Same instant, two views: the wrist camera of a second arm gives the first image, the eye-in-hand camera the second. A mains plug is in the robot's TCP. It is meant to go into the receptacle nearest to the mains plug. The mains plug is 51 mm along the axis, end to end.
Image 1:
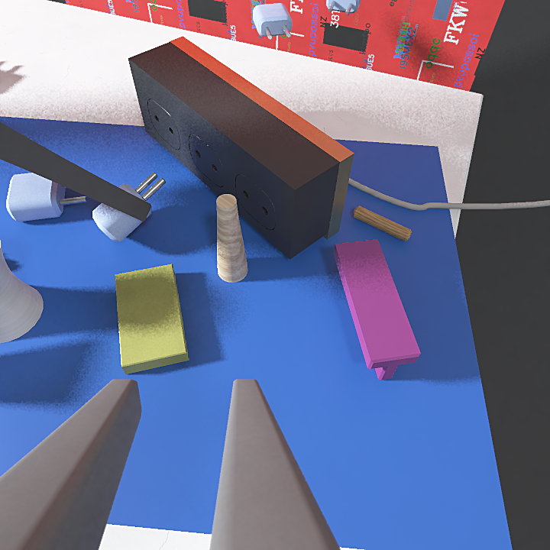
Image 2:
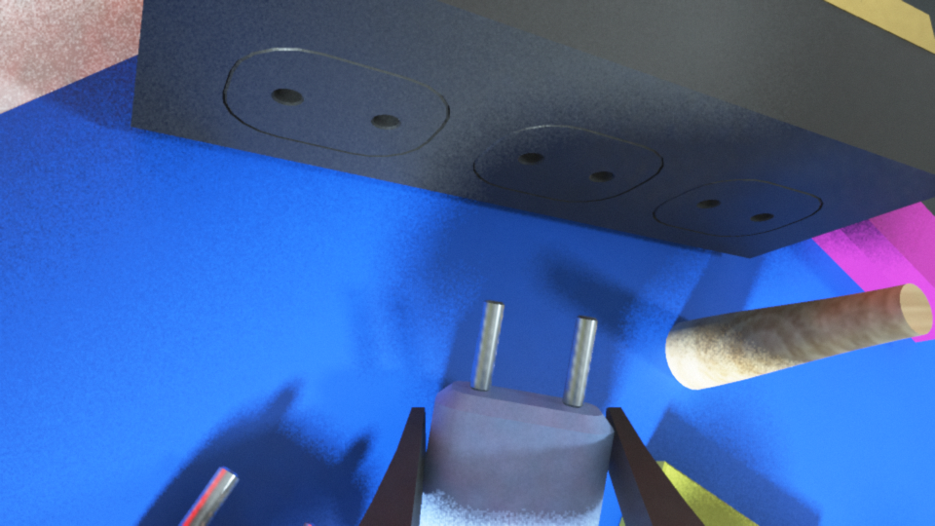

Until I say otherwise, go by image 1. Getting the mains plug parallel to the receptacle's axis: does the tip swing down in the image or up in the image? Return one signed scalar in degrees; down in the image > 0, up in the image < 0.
+14

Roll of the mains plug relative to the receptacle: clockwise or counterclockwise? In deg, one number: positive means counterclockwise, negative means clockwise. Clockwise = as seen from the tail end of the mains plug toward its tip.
+28

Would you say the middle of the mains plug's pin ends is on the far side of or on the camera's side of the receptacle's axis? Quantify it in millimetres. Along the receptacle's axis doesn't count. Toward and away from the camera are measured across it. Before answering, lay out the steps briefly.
Image 1: tip at x=159, y=176, receptacle at x=206, y=161
Image 2: tip at x=540, y=308, receptacle at x=567, y=168
Let g be the gap along the axis, d the offset away from image 1's camera, and s the offset downward in image 1
s ≈ -5.0 mm
In image 1 it looks 32.3 mm out along the axis: 0.92 g + 0.4 d = 32.3
In image 2 it looks -6.5 mm across the axis (right is positive): -0.99 d + 0.13 s = -6.5
Solving: g = 32.5 mm, d = 5.9 mm
Answer: 5.9 mm to the far side

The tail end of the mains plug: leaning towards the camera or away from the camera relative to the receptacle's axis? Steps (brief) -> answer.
If it were straight, the mains plug would be seen about 72° from end-on
It's seen about 86° from end-on
Its tail end leans 86 - 72 = 14° away from the camera, so its tip points towards the camera
Answer: Away

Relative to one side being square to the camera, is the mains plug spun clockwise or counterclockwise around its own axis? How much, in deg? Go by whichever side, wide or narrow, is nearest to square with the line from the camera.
19° clockwise
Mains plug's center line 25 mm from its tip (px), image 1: x=132, y=202
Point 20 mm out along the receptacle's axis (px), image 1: x=182, y=173
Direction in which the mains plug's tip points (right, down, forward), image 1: [0.71, -0.70, 0.09]
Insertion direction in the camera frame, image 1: [0.75, -0.53, 0.40]
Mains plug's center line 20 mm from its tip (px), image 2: x=524, y=405
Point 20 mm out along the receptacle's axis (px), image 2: x=571, y=254
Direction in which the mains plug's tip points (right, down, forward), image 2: [0.17, -0.99, -0.01]
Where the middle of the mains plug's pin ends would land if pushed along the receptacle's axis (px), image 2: x=537, y=161
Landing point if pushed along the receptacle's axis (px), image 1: x=199, y=156

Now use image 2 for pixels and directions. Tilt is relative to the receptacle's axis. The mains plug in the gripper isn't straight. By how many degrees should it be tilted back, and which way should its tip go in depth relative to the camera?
17°, tip away from the camera

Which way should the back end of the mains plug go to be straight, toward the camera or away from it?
Toward the camera, by 17°.
